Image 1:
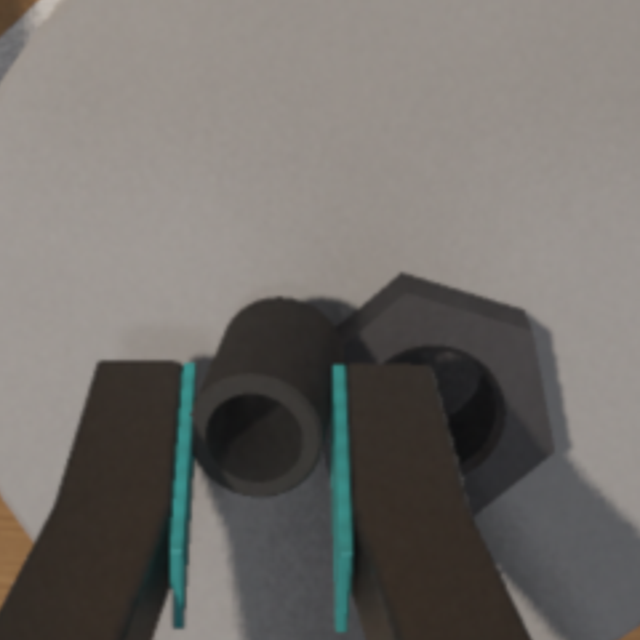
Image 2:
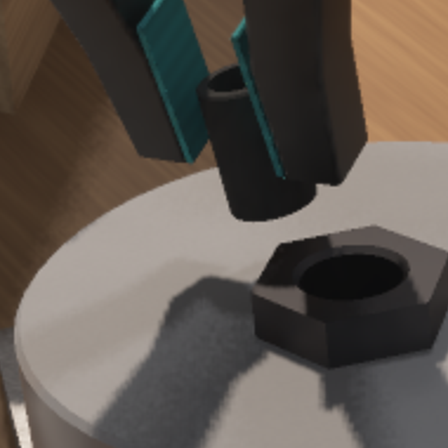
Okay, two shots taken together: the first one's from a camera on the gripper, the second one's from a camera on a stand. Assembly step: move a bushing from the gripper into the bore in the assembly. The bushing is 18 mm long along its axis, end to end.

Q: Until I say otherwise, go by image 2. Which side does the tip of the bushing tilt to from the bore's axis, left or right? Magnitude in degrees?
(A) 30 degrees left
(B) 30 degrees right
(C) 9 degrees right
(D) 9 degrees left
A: C
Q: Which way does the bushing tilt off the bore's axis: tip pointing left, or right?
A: Right
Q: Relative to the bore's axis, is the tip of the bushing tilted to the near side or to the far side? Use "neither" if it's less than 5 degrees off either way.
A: neither
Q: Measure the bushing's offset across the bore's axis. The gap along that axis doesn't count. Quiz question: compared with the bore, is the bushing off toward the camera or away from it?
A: Away from it
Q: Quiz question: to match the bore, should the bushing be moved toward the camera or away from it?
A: Toward it
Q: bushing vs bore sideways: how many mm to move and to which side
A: 9.1 mm, right
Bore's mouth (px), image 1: [431, 414]
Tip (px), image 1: [282, 353]
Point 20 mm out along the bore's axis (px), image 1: [450, 500]
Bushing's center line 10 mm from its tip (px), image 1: [267, 397]
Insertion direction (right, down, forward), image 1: [0.02, -0.30, 0.95]
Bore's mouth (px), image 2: [350, 271]
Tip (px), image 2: [273, 200]
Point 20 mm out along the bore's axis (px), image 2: [338, 129]
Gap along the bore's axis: 4.2 mm
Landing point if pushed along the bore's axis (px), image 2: [276, 228]
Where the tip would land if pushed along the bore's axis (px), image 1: [282, 339]
